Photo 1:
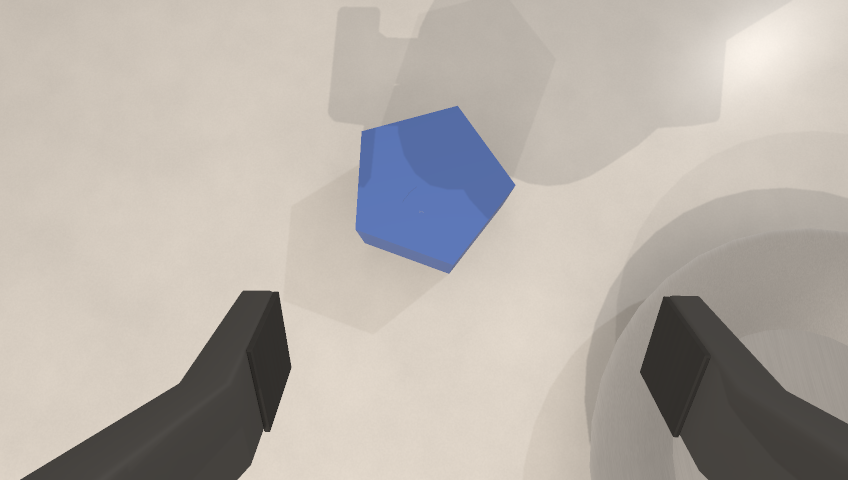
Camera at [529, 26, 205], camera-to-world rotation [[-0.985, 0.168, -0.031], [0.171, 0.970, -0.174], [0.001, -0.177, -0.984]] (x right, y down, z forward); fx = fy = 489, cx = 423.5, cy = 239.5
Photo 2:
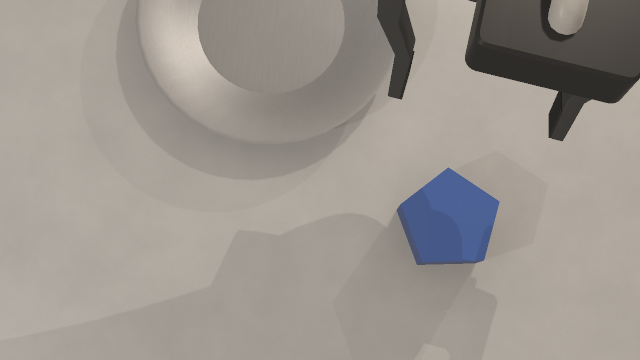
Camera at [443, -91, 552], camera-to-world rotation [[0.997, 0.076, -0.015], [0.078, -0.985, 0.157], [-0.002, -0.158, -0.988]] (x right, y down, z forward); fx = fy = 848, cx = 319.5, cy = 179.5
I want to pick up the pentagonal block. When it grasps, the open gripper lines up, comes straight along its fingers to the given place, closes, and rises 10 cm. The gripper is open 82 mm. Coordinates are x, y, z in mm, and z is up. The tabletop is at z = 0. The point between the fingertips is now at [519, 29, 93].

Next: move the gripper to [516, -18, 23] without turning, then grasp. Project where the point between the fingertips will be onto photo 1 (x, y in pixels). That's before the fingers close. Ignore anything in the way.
[437, 205]

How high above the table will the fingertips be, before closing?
23 mm

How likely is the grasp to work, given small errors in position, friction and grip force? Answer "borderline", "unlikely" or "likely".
borderline

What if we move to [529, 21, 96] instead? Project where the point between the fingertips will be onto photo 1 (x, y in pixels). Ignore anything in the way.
[419, 303]

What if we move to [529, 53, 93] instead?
[445, 448]

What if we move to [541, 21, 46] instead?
[382, 316]

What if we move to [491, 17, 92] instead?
[576, 260]

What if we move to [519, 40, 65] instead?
[466, 371]

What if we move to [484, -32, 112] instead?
[585, 12]

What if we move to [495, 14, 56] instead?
[525, 268]

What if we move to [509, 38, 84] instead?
[512, 362]
